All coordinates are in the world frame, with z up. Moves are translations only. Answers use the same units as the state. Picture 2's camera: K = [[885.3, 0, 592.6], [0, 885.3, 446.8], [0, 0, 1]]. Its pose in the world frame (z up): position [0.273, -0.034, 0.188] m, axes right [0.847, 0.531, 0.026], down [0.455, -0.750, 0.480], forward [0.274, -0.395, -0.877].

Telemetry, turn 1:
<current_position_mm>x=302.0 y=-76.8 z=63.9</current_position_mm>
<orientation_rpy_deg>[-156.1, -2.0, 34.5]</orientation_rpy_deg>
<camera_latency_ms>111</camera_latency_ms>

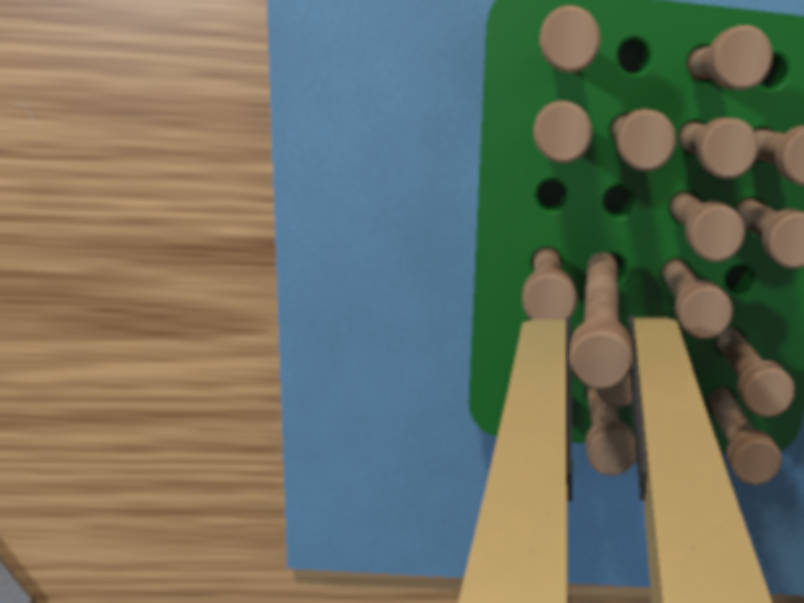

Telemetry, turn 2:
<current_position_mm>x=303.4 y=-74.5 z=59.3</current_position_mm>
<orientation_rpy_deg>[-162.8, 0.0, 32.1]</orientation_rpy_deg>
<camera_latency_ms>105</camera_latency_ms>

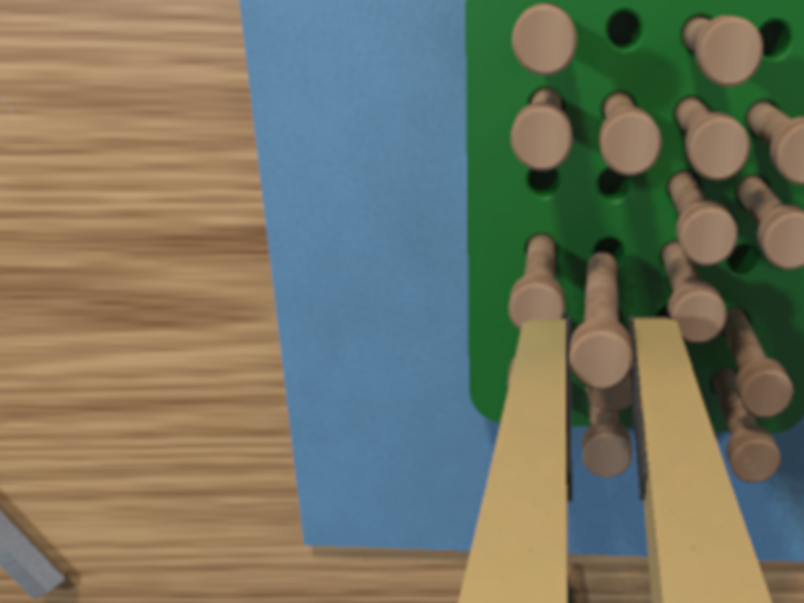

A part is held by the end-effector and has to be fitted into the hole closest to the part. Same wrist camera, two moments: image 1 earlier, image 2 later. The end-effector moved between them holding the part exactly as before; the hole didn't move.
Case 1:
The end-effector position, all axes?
x=303.4 y=-74.5 z=59.3
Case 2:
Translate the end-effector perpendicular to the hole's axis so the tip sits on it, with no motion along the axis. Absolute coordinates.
x=305.3 y=-74.1 z=59.3
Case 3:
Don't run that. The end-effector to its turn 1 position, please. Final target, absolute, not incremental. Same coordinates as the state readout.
x=302.0 y=-76.8 z=63.9
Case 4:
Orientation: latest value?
[-162.8, 0.0, 32.1]
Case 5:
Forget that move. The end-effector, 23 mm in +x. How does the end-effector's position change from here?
x=23.0 y=0.0 z=0.0
